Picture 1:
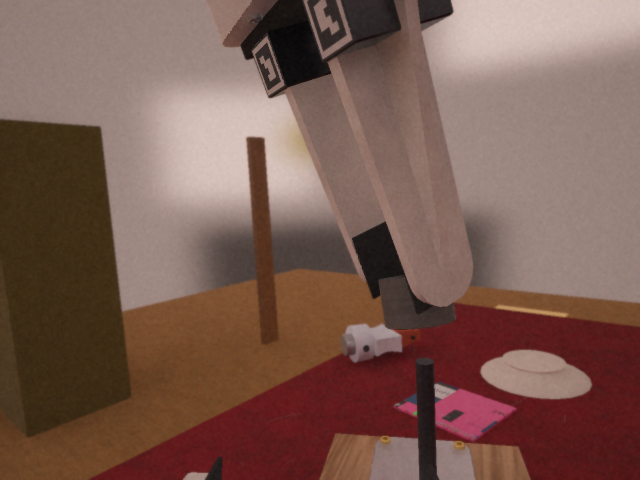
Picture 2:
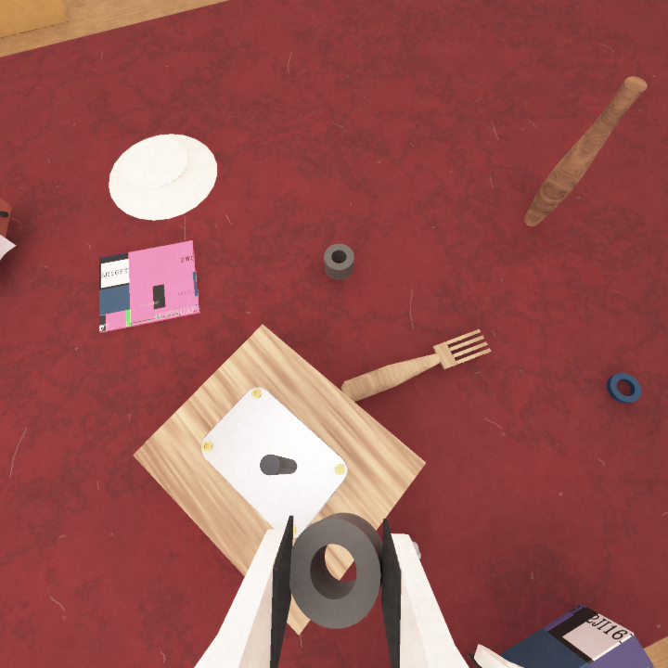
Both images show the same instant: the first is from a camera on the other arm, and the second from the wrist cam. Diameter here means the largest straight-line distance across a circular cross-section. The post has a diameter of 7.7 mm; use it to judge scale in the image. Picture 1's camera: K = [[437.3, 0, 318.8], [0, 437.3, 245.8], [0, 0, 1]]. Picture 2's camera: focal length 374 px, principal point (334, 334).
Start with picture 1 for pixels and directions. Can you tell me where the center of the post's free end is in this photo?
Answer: (424, 361)

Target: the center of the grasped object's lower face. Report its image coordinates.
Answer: (420, 323)

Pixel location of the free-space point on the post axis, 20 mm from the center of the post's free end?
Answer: (423, 316)

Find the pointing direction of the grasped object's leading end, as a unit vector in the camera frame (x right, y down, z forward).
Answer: [0.14, 0.99, -0.05]

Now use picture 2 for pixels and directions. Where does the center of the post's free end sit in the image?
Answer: (269, 464)

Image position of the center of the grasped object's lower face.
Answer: (344, 557)

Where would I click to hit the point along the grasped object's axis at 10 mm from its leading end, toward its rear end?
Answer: (338, 565)

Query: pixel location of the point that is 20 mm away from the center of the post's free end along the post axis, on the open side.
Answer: (259, 463)

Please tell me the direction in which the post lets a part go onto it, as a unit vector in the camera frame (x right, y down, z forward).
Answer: [0.01, 0.34, 0.94]

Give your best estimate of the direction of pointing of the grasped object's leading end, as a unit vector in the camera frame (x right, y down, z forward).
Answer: [0.21, 0.34, 0.92]

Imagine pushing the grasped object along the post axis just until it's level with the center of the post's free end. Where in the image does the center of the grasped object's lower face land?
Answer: (343, 540)

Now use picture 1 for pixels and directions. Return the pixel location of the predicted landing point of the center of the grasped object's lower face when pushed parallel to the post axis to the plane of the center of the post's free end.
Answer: (422, 403)

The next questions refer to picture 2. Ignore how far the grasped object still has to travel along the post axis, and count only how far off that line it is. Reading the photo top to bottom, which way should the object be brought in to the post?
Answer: Toward the top

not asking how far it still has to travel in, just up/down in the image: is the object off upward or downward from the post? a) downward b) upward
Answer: a

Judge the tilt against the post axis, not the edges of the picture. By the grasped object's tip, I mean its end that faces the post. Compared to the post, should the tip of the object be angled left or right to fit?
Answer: Left.

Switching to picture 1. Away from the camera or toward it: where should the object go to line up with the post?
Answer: Away from it

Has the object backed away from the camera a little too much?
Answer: No

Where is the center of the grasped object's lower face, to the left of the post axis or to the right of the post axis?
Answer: left

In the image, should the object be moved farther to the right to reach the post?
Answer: Yes
